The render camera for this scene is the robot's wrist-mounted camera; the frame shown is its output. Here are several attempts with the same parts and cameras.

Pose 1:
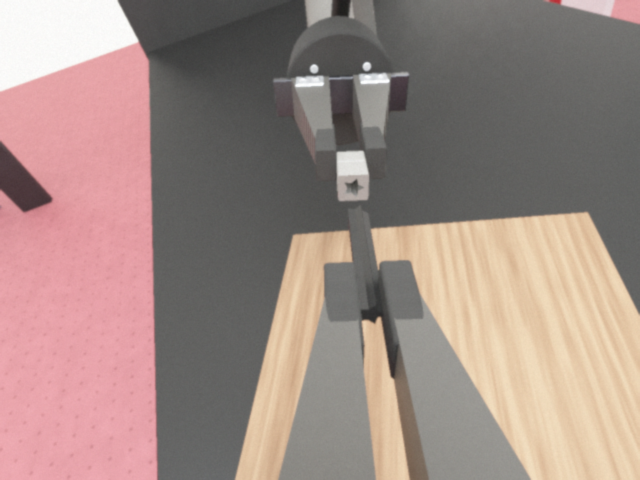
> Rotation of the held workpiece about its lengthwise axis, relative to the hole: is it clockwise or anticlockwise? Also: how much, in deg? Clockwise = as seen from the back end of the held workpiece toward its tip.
0°

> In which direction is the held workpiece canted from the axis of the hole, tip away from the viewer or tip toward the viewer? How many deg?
0°

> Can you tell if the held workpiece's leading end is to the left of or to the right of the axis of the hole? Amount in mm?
0.0 mm

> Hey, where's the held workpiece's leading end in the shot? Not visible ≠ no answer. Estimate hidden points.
(356, 213)

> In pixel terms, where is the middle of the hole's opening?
(353, 188)

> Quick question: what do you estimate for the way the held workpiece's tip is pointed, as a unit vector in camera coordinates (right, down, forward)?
[0.00, -0.62, 0.79]

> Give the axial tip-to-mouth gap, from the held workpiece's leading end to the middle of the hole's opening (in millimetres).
20.0

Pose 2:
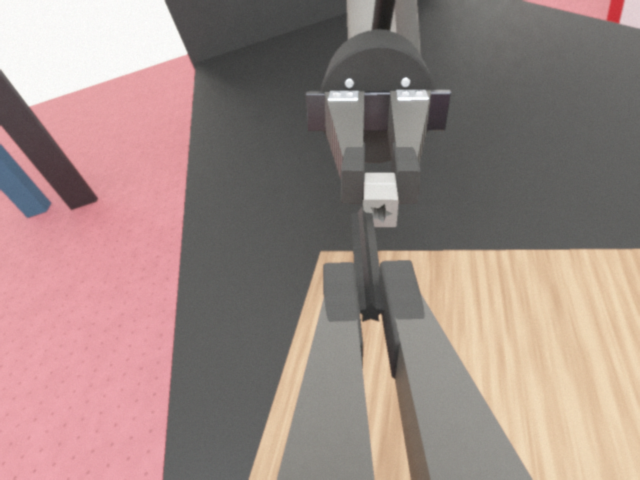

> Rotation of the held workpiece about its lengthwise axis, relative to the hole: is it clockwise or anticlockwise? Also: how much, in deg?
19° anticlockwise

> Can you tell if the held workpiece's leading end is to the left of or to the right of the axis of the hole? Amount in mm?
7.4 mm left

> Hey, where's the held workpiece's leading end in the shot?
(361, 216)

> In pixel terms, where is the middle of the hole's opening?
(380, 213)

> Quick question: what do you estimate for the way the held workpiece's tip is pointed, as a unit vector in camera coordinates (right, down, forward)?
[0.03, -0.59, 0.81]

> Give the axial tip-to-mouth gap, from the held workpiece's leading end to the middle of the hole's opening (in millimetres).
0.4

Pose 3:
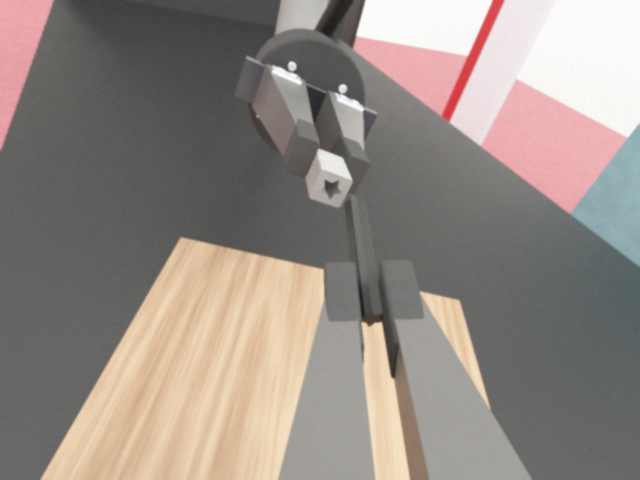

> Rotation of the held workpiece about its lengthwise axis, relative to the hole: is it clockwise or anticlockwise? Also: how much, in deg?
2° anticlockwise

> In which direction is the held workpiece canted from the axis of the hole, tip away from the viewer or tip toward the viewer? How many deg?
12° toward

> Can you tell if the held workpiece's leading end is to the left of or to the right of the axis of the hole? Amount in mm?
7.4 mm right

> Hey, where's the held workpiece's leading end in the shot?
(355, 200)

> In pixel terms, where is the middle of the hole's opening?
(330, 189)

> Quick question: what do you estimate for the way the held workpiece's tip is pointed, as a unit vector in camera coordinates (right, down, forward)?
[-0.03, -0.74, 0.67]

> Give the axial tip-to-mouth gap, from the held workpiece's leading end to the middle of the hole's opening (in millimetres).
2.6
